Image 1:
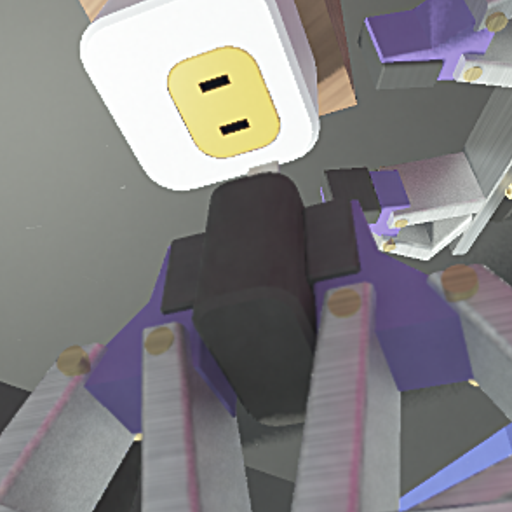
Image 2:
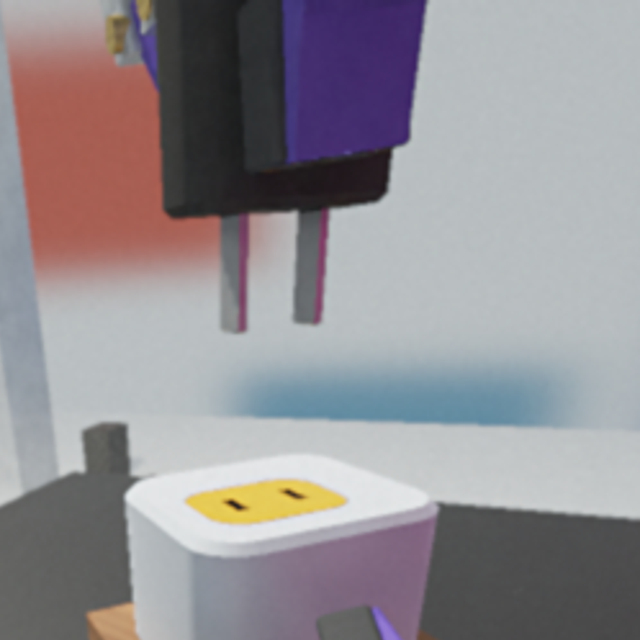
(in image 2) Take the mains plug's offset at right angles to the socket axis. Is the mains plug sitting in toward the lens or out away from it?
in
